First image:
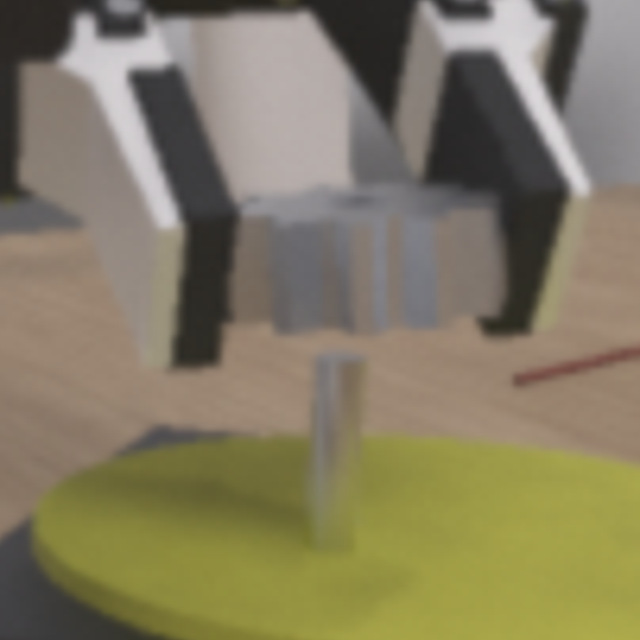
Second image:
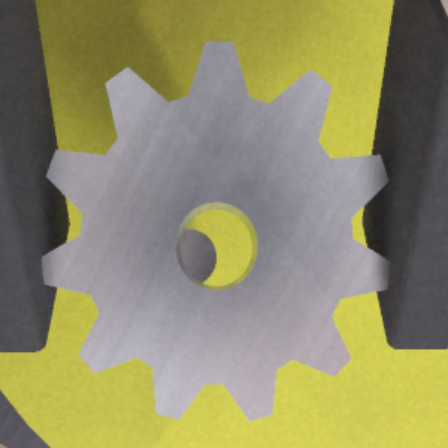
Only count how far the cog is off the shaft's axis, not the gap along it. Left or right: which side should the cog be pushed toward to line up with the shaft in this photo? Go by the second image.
left

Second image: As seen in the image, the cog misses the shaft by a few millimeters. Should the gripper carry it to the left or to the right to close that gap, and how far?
To the left, 2.8 mm

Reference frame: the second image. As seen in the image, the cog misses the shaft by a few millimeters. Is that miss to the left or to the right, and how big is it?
To the right, 2.8 mm

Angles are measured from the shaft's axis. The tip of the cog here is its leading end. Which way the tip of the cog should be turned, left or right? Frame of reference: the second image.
It should be turned to the left.

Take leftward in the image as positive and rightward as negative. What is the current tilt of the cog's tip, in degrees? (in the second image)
-6°

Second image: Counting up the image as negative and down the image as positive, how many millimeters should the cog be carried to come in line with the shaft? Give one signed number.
+1.1 mm

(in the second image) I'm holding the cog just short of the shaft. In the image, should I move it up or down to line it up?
down
